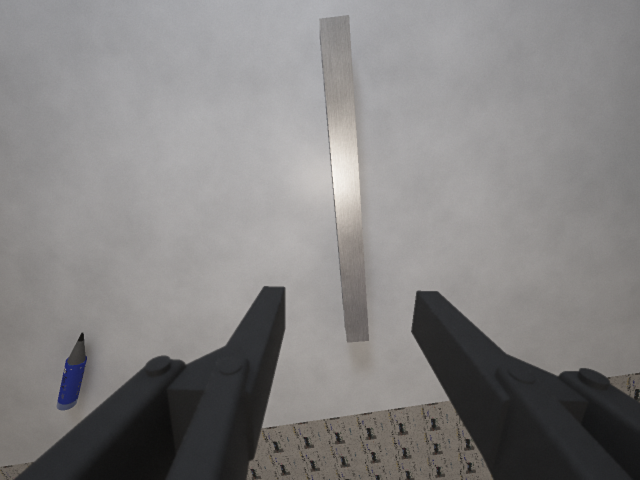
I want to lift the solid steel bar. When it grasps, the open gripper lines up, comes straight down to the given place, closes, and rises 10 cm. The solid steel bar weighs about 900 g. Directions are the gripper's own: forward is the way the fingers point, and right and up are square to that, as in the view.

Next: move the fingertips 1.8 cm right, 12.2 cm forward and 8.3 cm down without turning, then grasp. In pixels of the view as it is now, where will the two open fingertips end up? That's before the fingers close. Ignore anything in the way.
(323, 324) and (377, 325)

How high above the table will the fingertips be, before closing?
1.3 cm

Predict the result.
It swings in the fingers, since they grip too far from its center of mass.
